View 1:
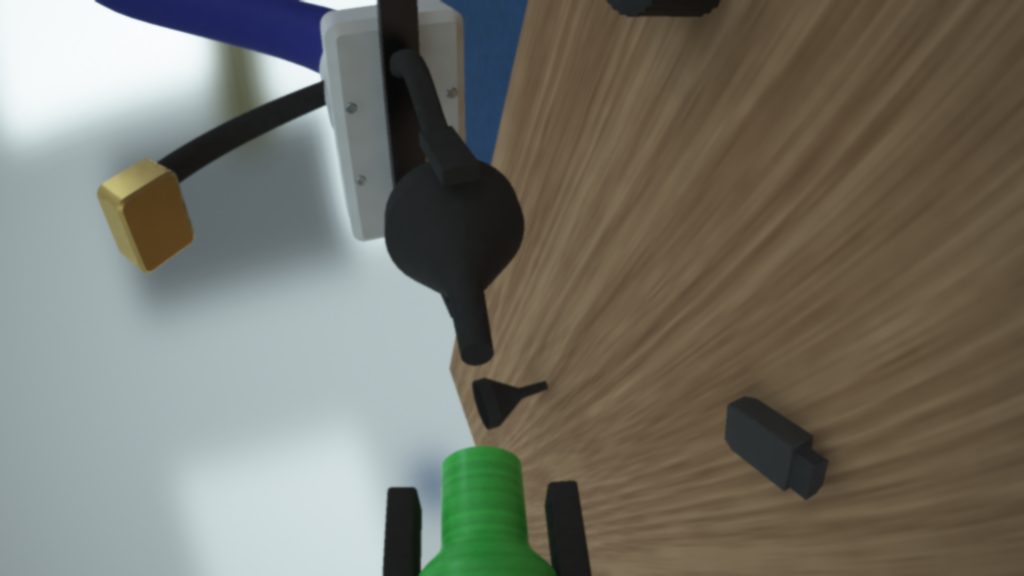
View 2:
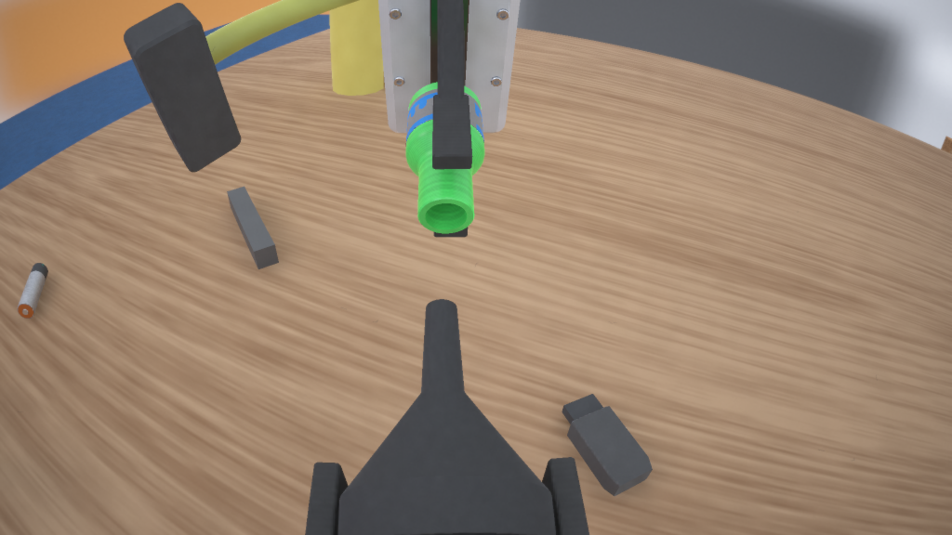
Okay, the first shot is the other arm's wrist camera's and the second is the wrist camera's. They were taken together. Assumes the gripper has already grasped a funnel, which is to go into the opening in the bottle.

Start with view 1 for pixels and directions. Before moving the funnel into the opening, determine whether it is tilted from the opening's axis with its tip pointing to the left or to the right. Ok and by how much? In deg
Right, 7°

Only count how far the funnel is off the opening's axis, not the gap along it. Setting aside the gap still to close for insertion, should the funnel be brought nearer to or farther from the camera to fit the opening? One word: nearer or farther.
farther
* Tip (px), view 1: [477, 354]
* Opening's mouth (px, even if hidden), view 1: [481, 466]
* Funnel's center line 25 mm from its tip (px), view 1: [464, 287]
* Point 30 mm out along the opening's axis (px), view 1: [477, 360]
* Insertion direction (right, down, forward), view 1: [0.07, 0.65, -0.76]
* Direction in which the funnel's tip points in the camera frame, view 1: [0.18, 0.64, -0.75]
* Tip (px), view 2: [441, 308]
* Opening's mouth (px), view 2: [446, 217]
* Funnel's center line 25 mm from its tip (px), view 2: [442, 396]
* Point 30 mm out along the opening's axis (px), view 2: [447, 307]
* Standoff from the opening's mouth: 30.3 mm
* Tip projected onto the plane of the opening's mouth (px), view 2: [440, 217]
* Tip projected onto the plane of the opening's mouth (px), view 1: [481, 462]

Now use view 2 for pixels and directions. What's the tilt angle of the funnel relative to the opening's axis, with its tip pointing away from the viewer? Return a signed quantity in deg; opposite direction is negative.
+7
